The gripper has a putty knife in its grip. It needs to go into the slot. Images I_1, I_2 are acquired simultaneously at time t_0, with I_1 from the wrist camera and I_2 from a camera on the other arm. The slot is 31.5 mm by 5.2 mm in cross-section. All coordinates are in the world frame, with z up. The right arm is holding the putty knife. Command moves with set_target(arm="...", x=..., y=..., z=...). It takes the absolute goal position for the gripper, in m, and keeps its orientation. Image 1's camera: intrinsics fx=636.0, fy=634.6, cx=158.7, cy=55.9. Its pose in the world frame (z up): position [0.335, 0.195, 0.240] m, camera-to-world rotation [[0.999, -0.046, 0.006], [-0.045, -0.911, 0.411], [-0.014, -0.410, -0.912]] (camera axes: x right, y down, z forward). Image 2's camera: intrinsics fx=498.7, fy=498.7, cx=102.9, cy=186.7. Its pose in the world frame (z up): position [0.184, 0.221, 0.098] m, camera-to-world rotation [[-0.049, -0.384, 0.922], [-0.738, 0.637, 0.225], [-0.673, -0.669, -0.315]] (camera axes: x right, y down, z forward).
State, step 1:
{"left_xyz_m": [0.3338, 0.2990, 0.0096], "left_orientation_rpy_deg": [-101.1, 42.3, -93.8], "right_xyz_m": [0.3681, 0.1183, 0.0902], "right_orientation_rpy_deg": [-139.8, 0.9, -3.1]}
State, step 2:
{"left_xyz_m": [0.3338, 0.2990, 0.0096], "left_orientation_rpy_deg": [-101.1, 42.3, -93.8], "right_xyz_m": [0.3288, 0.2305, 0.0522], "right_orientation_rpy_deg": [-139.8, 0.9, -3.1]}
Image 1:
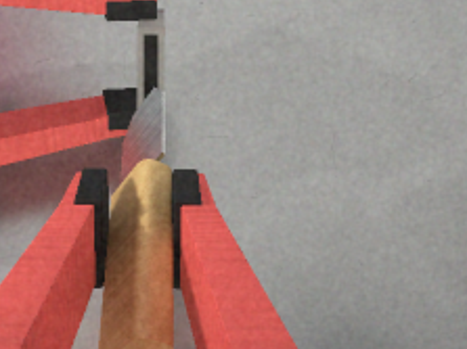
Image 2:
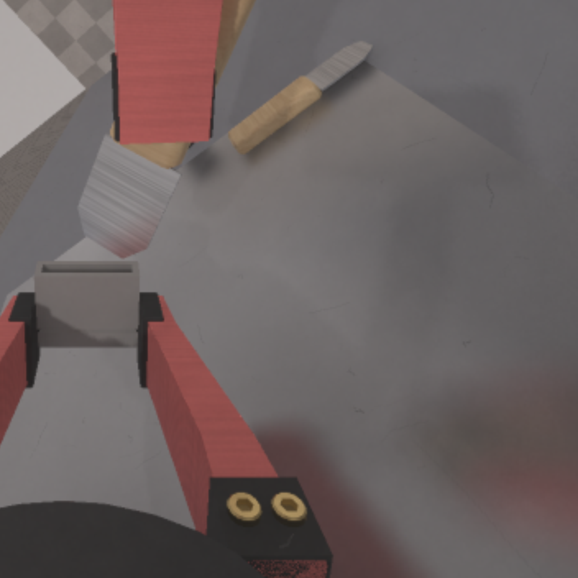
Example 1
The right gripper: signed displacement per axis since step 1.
[-0.0393, 0.1122, -0.0380]
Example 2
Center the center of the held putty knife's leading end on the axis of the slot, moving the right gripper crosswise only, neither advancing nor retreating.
set_target(arm="right", x=0.3313, y=0.2346, z=0.0560)
